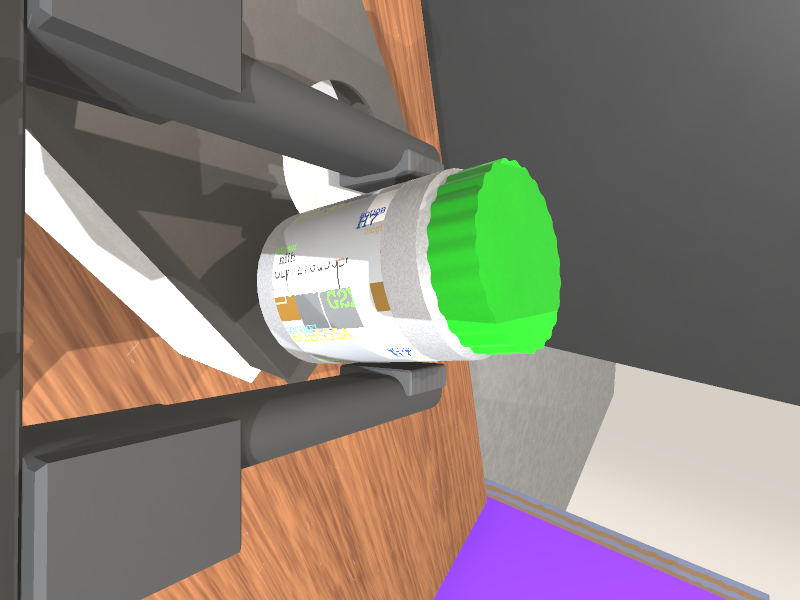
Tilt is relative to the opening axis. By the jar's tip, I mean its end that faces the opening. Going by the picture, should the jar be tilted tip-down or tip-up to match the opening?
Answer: tip-up

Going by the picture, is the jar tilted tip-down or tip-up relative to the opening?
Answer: tip-down

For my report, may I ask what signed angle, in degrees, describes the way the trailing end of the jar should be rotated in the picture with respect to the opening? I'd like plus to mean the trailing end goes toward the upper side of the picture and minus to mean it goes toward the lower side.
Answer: -16°

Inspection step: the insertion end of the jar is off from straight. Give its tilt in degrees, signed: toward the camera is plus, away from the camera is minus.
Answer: -4°

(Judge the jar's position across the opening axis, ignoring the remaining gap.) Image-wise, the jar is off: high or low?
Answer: Low

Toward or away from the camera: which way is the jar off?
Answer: Toward the camera
